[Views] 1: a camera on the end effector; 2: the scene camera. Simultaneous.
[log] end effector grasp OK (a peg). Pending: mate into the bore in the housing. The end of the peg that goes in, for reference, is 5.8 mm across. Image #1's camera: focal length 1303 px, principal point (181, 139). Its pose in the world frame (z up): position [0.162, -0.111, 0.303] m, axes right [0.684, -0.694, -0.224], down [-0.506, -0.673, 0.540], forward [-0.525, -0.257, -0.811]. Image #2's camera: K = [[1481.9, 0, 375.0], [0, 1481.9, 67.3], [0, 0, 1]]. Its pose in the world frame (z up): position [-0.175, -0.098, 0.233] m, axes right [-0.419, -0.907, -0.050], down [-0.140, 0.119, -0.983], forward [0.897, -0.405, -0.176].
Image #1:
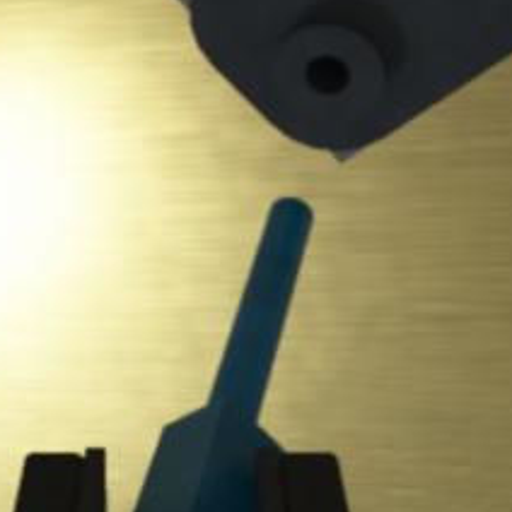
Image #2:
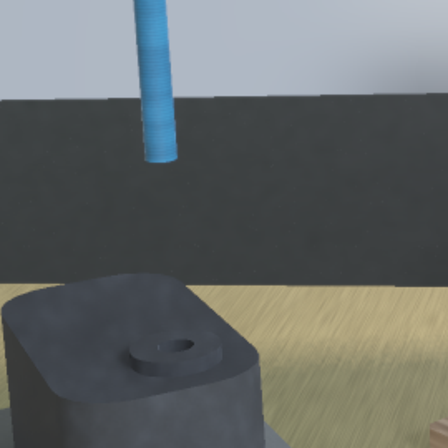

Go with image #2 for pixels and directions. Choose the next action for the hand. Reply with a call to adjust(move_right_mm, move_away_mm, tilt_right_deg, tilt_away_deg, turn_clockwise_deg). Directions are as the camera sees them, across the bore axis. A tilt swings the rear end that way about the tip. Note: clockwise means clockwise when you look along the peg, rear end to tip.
adjust(-0.1, -0.1, 0, 2, 0)

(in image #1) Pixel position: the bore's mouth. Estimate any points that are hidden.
(327, 75)

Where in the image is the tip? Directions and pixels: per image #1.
(291, 214)

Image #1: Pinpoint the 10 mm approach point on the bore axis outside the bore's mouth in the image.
(318, 110)

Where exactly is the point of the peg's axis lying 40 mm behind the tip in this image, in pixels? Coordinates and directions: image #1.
(221, 446)

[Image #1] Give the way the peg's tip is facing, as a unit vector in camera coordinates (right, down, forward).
[0.25, -0.55, 0.80]

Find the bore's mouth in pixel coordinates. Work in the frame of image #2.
(175, 345)

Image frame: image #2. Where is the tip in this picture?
(161, 158)

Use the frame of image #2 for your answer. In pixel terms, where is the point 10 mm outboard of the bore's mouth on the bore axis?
(171, 294)

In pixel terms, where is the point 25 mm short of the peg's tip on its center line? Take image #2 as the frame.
(151, 22)

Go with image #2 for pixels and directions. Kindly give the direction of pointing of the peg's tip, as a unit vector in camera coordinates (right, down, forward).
[0.04, 0.98, 0.20]

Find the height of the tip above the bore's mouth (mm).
35.6 mm

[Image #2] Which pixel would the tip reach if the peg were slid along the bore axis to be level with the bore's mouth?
(175, 345)

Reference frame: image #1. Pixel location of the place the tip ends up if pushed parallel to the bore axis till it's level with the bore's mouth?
(328, 75)
